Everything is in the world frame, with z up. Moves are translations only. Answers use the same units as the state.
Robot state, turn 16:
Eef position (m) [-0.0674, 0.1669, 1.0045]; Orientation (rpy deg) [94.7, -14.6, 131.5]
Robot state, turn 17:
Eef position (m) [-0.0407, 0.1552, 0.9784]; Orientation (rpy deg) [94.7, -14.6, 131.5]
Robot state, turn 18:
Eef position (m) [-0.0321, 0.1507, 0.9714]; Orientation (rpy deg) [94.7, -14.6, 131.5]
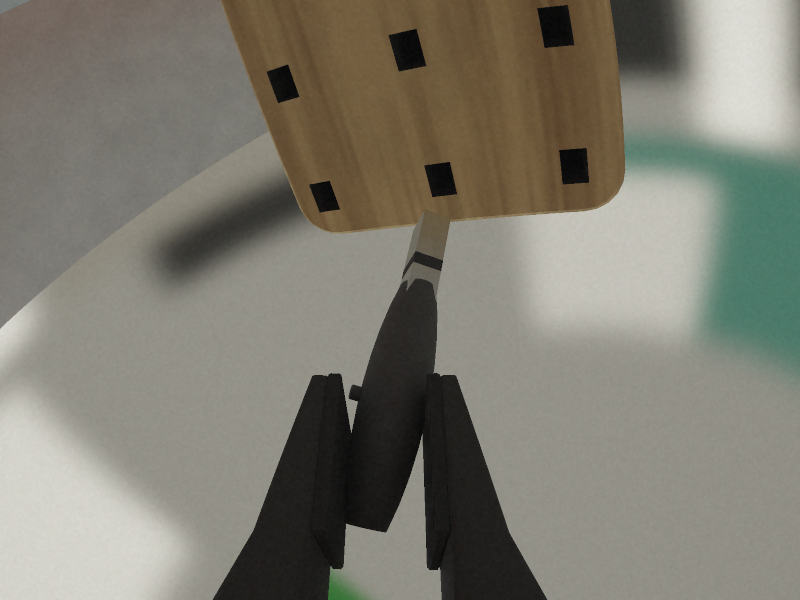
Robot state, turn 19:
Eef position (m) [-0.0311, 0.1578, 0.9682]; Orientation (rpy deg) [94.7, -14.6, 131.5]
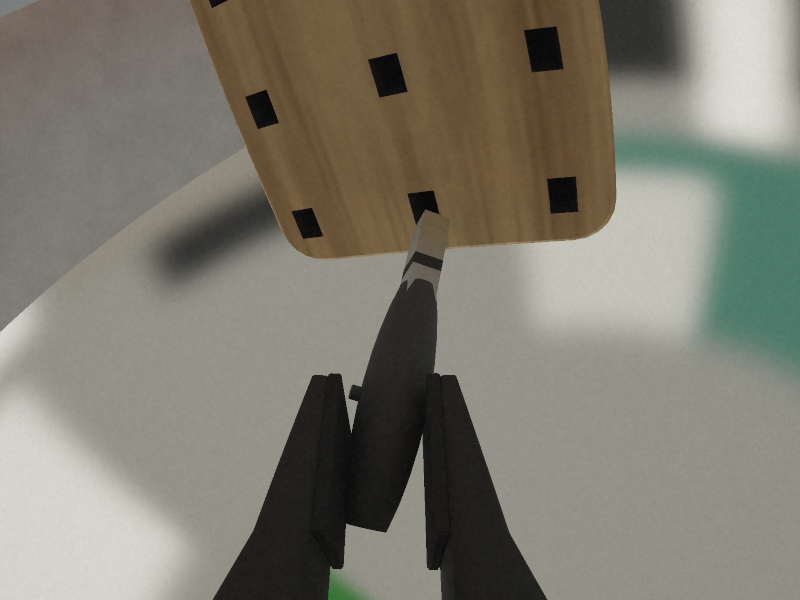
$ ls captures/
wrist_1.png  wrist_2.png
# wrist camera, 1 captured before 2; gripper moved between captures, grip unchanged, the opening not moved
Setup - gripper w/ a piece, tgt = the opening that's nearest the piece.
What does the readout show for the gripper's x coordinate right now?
-0.0311 m
